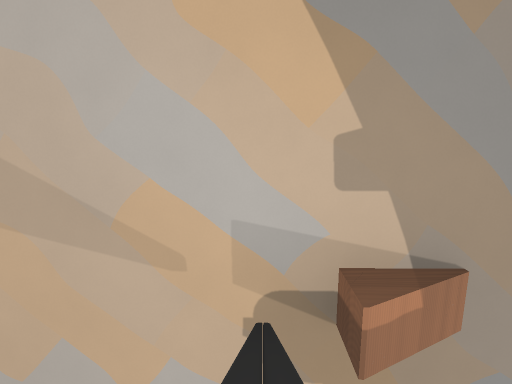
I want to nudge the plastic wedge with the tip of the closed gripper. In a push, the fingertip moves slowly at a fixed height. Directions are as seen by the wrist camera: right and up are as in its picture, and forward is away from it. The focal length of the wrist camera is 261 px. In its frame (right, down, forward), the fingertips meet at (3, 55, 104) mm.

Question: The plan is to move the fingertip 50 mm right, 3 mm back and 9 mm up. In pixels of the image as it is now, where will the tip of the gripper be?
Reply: (392, 311)

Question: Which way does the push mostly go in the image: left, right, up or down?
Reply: right

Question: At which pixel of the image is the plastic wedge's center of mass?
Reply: (392, 311)

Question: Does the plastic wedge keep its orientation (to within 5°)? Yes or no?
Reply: No

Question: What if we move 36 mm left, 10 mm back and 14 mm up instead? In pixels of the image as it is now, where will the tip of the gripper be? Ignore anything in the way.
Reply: (162, 305)

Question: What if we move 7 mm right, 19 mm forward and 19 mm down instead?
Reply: (277, 347)

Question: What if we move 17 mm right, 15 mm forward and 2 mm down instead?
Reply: (300, 316)

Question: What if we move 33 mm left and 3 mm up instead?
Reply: (178, 321)

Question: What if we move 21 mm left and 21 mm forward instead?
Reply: (218, 306)

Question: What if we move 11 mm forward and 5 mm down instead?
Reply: (262, 329)

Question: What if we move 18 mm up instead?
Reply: (262, 284)
